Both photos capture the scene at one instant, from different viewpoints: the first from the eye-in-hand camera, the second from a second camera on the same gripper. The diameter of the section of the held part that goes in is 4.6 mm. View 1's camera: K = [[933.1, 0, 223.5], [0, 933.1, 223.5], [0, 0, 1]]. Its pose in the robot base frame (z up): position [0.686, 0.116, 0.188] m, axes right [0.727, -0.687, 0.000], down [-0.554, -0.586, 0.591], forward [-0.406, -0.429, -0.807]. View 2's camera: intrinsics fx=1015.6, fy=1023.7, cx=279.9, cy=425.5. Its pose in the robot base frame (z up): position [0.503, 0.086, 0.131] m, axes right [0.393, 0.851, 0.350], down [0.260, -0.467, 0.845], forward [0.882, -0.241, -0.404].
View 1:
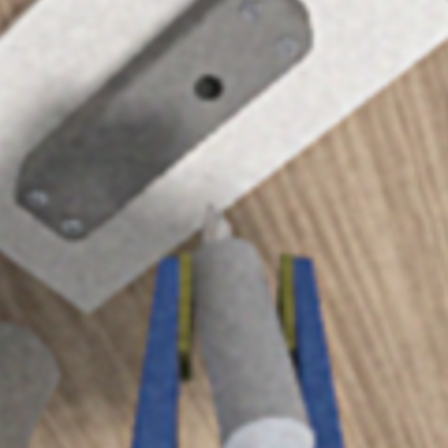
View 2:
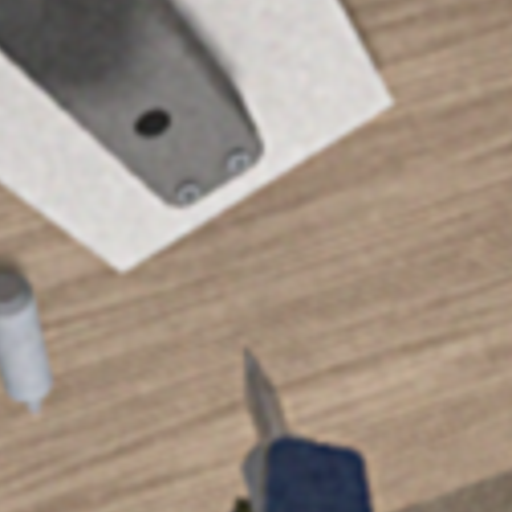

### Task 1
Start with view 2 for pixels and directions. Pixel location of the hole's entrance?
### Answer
(152, 123)
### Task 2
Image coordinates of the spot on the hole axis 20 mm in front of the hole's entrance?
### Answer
(193, 223)
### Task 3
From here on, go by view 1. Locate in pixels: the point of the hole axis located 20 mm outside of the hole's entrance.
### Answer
(206, 139)
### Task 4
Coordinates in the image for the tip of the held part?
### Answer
(209, 205)
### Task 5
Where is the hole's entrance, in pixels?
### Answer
(208, 88)
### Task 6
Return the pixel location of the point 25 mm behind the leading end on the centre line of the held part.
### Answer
(233, 305)
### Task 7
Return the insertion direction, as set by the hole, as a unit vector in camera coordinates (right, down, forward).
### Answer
[0.00, -0.59, 0.81]
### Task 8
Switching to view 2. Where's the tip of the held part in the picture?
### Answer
(245, 348)
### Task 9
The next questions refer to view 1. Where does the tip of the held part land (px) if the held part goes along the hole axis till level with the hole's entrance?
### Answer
(212, 85)
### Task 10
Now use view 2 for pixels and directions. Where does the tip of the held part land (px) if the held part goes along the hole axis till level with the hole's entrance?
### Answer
(155, 127)
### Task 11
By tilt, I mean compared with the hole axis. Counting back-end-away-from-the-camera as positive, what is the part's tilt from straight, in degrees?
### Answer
7.5 degrees
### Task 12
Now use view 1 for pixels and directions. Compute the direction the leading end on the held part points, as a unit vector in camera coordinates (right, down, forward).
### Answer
[-0.15, -0.59, 0.79]
